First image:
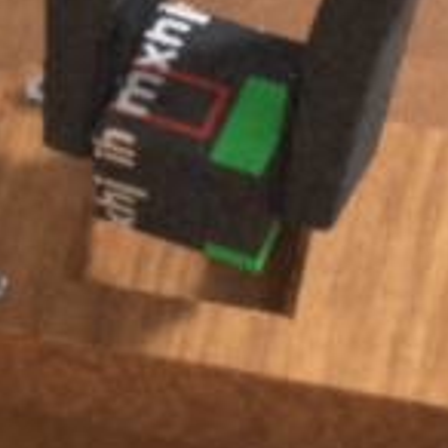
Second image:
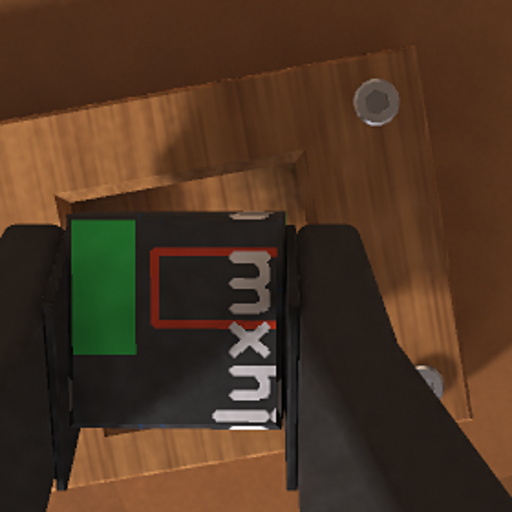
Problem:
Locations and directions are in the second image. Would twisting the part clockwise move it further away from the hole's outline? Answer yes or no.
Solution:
Yes
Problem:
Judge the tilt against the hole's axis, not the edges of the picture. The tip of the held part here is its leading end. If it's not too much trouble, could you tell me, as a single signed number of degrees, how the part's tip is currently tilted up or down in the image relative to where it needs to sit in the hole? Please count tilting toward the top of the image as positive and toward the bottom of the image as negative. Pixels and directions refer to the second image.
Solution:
-5°
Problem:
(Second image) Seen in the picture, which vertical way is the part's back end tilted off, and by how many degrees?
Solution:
Up, 5°
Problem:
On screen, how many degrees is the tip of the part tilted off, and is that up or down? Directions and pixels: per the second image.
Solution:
5°, down
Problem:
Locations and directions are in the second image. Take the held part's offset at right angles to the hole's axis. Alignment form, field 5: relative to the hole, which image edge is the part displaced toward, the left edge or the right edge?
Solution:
Left edge
